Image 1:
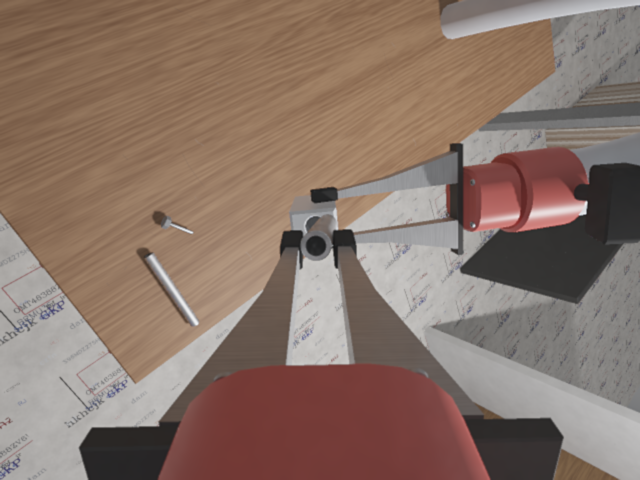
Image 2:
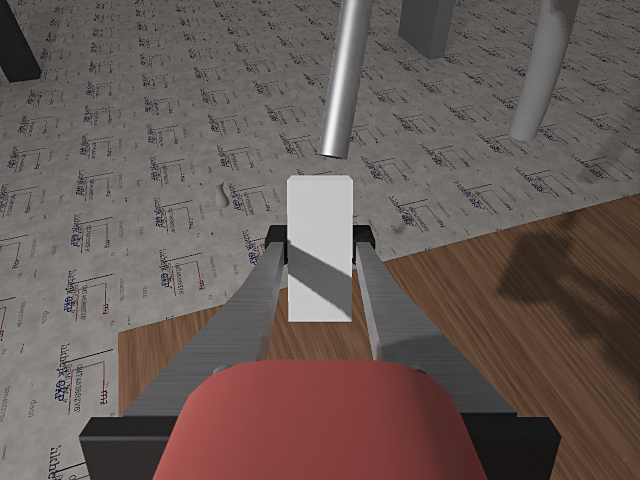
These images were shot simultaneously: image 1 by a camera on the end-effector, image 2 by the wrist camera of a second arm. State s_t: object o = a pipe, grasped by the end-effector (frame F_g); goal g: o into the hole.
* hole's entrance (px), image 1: (315, 226)
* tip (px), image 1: (327, 223)
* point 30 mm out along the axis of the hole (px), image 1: (314, 237)
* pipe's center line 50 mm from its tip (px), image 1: (323, 230)
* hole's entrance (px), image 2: (324, 175)
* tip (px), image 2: (332, 156)
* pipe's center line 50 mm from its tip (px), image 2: (351, 38)
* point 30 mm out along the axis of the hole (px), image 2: (324, 108)
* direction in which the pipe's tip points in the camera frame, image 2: [-0.16, 0.98, 0.11]
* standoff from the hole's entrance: 8.0 mm
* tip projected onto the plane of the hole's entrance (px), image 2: (332, 175)
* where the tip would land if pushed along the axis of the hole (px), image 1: (327, 220)

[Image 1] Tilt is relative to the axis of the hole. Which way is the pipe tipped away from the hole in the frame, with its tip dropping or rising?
dropping

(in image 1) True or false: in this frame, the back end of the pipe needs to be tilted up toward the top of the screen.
False

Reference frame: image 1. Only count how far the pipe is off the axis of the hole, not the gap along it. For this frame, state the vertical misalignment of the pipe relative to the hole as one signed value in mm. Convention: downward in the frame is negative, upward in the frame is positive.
+4.2 mm

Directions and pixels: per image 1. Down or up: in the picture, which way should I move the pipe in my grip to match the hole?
down

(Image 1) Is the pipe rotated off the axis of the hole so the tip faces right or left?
right

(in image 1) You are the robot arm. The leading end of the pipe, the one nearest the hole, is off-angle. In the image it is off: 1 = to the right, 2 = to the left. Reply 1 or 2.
1
